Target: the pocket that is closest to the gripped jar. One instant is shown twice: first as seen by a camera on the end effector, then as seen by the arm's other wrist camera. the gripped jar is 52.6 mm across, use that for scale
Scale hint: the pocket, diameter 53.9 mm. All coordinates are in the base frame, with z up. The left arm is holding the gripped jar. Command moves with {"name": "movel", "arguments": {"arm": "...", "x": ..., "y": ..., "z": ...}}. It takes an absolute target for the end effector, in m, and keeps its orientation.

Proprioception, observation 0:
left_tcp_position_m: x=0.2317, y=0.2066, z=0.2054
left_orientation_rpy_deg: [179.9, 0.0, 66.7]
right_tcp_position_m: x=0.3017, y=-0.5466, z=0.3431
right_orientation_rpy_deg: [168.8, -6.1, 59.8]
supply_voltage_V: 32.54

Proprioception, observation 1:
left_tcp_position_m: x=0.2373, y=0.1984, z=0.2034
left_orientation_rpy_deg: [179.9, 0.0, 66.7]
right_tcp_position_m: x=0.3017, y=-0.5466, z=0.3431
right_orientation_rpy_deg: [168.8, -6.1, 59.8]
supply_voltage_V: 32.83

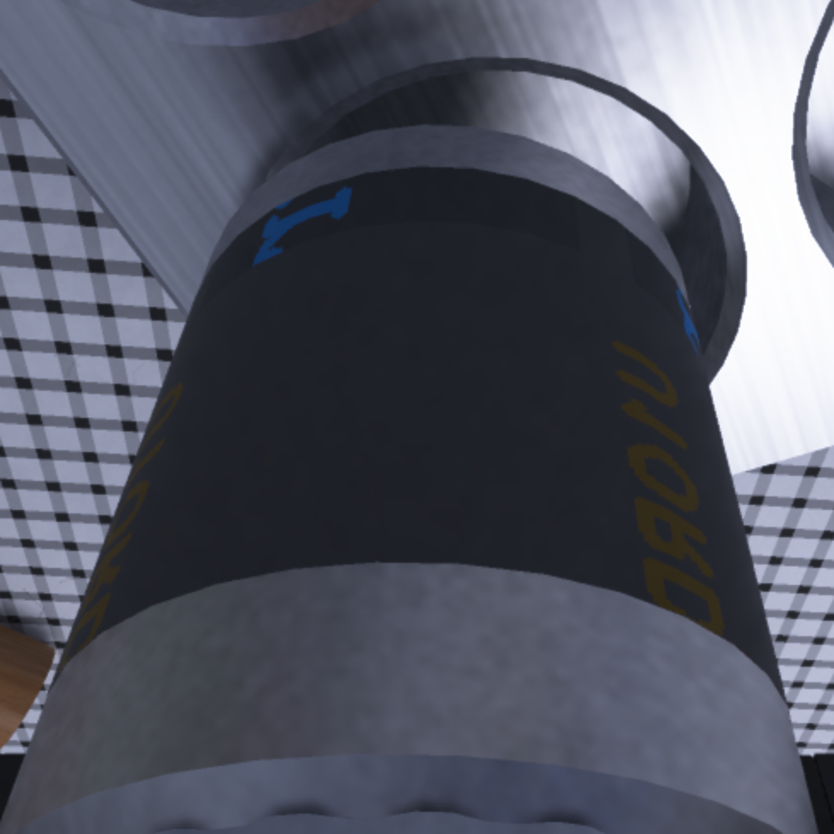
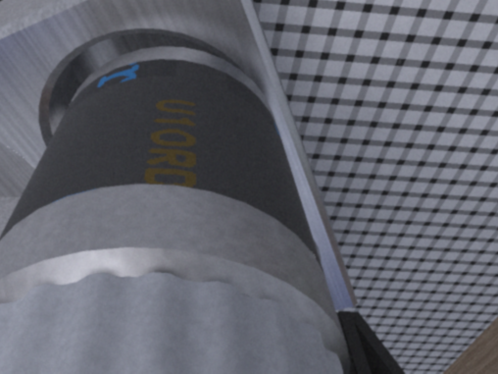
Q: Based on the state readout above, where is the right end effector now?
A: x=0.3017, y=-0.5466, z=0.3431

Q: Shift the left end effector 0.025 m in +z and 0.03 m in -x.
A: {"name": "movel", "arguments": {"arm": "left", "x": 0.2073, "y": 0.1984, "z": 0.2284}}

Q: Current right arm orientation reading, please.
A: [168.8, -6.1, 59.8]
